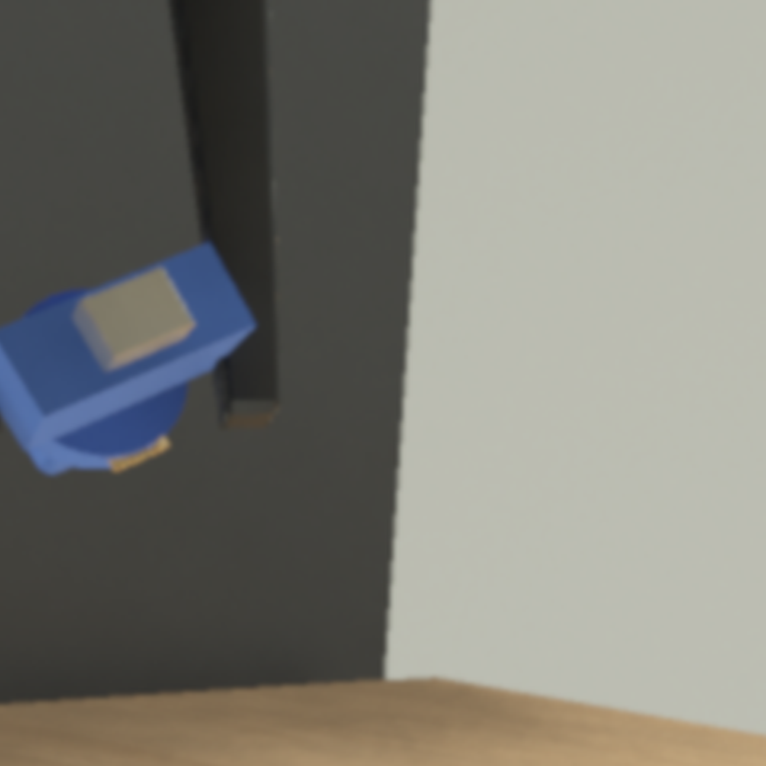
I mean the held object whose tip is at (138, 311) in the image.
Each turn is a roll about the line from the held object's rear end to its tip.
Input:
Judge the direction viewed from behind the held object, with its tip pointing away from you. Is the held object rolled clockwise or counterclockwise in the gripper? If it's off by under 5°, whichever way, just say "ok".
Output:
Clockwise

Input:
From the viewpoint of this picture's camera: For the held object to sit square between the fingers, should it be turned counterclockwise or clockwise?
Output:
Clockwise

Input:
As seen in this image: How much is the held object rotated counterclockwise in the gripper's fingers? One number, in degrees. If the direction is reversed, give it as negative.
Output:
24
